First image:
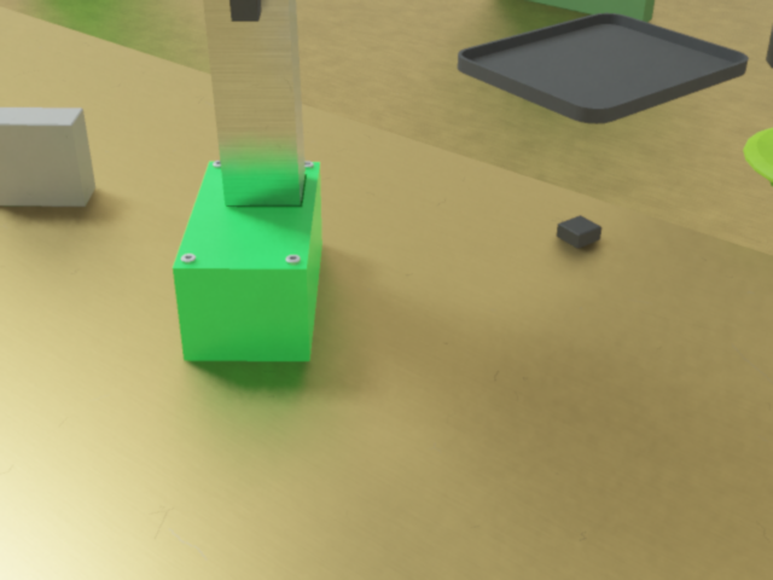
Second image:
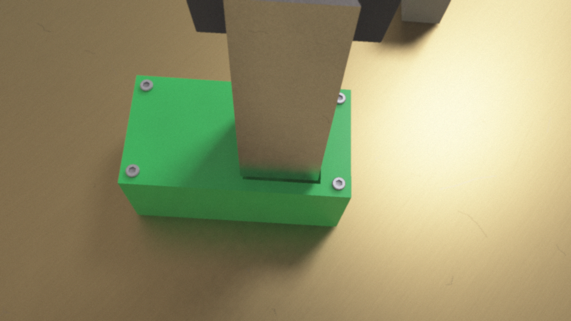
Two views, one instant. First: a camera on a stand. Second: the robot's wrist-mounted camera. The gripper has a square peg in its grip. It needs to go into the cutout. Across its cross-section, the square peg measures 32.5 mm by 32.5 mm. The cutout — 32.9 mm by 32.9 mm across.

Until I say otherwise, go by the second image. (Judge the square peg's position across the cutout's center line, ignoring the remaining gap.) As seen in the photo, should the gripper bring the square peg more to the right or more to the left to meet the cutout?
It should bring it more to the right.

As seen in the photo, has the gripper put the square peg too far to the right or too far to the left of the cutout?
It has put it too far to the left.

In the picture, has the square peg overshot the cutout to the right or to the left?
It has overshot to the left.
